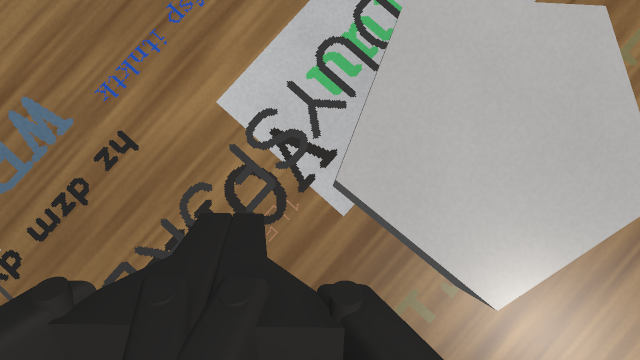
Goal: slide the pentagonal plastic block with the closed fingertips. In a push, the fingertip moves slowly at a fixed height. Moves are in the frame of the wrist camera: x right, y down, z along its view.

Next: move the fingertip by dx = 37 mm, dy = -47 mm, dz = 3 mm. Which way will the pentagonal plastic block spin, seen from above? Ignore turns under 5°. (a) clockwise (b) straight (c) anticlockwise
a

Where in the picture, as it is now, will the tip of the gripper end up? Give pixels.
(421, 28)

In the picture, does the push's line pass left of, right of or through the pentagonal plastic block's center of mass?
Left of it
